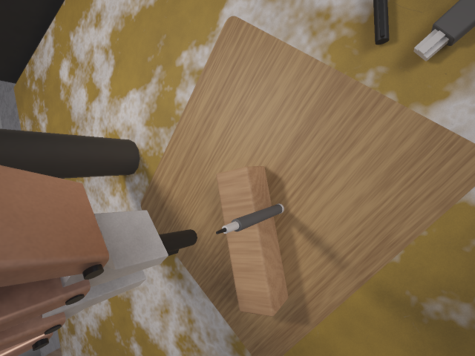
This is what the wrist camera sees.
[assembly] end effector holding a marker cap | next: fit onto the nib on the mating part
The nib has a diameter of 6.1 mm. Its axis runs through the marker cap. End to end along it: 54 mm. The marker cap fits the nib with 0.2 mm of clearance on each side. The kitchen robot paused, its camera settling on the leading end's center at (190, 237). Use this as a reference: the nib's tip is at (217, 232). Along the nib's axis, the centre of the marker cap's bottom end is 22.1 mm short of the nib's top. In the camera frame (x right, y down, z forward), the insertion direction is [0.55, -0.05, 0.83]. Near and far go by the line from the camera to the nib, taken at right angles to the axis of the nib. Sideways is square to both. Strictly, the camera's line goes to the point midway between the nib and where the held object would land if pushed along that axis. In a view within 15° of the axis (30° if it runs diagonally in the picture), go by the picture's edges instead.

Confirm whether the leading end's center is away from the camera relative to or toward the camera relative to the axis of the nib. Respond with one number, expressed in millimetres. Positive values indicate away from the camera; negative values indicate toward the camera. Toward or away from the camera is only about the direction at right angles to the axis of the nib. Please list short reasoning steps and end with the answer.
Leading end at (190, 237), nib at (217, 232)
Gap along the axis ≈ 22.1 mm
Pushed straight on, it lands at (214, 228)
Its miss has a component of 1.3 px away from the camera
Scale that way ≈ 1.15 px/mm
Offset = 1.3 / 1.15 = 1.1 mm
Answer: +1.1
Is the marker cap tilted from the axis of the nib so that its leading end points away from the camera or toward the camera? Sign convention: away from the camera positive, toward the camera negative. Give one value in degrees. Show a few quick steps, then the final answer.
If it were straight, the marker cap would be seen about 47° from end-on
It's seen about 32° from end-on
Its back end leans 47 - 32 = 15° toward the camera, so its leading end points away from the camera
Answer: +15
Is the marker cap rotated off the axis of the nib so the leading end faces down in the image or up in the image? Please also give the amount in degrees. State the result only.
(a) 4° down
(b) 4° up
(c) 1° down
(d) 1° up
a
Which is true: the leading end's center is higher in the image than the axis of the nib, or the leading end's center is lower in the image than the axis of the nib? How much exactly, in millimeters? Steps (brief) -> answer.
Leading end at (190, 237), nib at (217, 232)
Gap along the axis ≈ 22.1 mm
Pushed straight on, it lands at (214, 228)
Its miss has a component of 4.8 px up in the image
Scale that way ≈ 1.54 px/mm
Offset = 4.8 / 1.54 = 3.1 mm
Answer: Higher, 3.1 mm
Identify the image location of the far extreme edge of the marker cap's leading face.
(184, 239)
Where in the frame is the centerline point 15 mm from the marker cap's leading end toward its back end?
(175, 240)
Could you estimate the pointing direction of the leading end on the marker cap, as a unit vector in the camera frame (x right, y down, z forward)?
[0.35, 0.11, 0.93]
